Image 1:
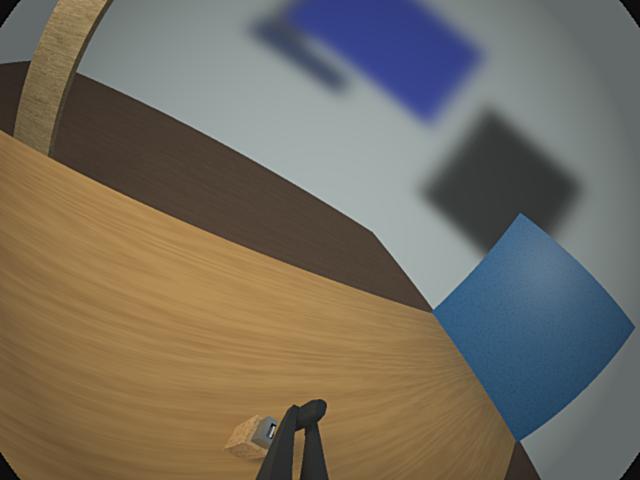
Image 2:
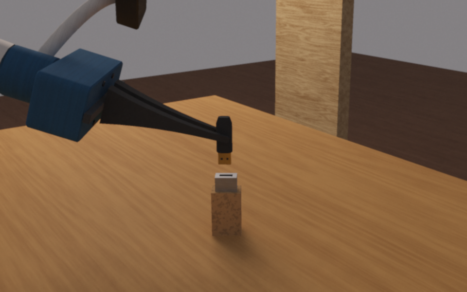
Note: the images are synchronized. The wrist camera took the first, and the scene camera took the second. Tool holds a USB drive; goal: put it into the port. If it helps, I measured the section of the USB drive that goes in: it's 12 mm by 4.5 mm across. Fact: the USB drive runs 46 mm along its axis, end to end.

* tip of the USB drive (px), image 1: [278, 428]
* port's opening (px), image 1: [271, 431]
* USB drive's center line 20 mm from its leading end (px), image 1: [295, 420]
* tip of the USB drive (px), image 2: [224, 163]
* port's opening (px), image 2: [226, 175]
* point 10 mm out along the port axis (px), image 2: [225, 165]
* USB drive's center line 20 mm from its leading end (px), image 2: [224, 143]
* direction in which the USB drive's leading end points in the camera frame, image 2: [0.01, 0.95, 0.31]
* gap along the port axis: 11 mm
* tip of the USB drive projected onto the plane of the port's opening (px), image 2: [224, 175]
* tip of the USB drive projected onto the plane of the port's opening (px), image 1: [270, 431]
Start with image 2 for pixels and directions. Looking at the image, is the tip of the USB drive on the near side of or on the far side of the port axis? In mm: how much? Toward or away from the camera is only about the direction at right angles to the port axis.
1 mm to the far side
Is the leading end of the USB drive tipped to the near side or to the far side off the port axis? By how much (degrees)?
0°
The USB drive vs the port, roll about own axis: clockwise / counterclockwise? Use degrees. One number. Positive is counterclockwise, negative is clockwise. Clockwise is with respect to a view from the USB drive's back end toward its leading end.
0
